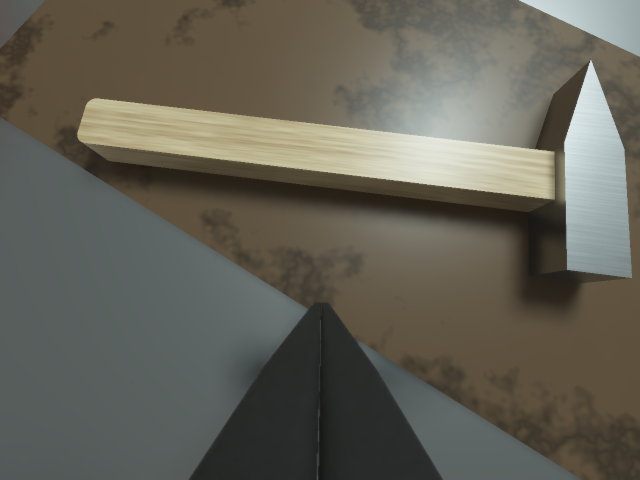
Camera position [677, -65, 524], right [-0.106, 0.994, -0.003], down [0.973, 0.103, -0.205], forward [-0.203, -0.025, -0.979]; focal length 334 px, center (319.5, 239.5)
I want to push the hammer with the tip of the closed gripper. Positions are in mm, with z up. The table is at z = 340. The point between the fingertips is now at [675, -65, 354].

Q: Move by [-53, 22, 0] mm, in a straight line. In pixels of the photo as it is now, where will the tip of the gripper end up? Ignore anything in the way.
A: [372, 209]

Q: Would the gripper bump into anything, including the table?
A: No.

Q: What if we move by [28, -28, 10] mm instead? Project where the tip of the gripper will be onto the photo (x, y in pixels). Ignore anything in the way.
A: [253, 362]

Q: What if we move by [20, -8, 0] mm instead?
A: [300, 346]

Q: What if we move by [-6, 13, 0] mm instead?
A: [348, 296]

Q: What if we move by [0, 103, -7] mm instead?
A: [522, 328]

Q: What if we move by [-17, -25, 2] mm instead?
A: [274, 265]

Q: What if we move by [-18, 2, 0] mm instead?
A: [329, 270]
